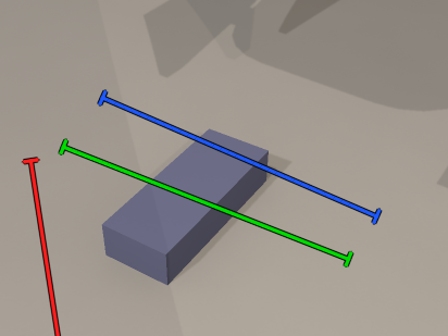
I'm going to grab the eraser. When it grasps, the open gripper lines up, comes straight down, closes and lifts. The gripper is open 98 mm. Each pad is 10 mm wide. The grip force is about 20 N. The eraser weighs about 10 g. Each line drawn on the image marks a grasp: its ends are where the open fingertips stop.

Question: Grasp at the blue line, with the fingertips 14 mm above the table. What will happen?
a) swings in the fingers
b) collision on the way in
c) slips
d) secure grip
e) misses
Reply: e
